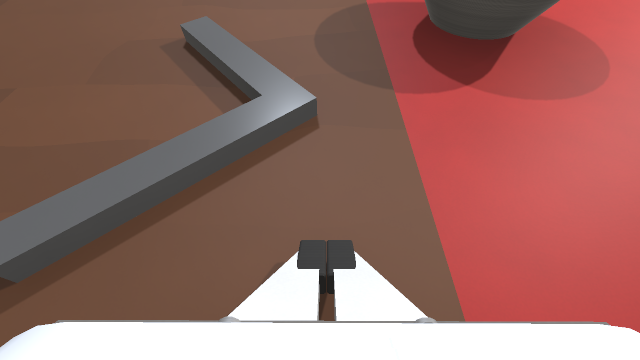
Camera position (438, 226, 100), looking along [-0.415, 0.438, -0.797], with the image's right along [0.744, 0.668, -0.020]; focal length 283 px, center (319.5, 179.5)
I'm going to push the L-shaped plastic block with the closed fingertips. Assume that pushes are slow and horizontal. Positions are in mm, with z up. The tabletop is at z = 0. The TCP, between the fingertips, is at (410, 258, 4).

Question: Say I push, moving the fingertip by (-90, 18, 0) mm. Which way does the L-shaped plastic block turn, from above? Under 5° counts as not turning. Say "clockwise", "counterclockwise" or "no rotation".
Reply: no rotation
